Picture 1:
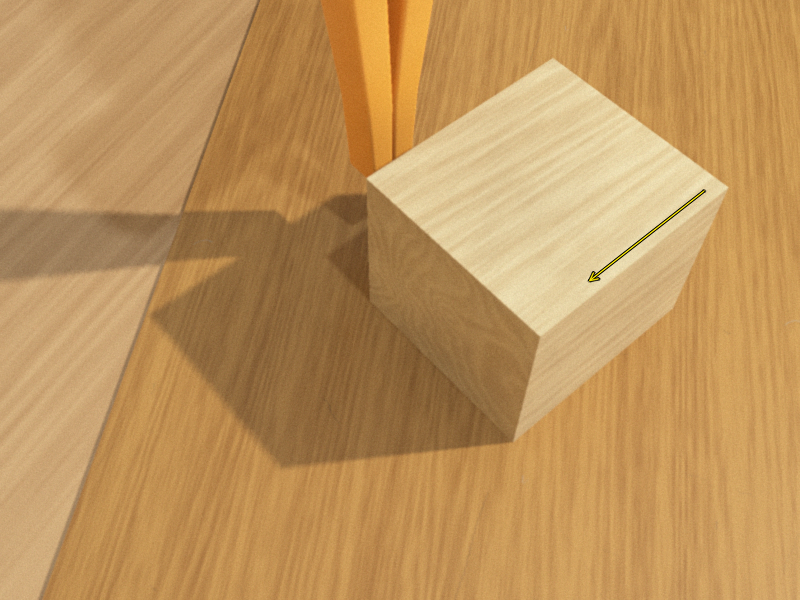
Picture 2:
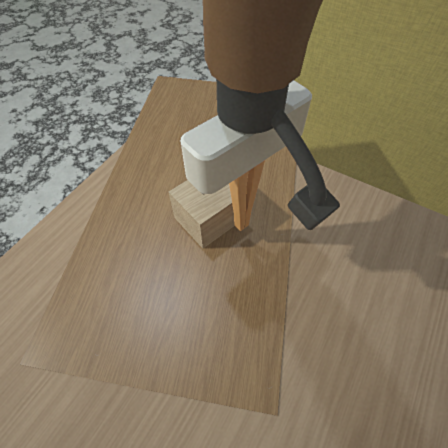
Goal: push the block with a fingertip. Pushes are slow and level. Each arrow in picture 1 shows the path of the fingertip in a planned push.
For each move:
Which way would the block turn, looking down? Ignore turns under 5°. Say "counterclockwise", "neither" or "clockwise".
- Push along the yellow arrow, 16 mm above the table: clockwise
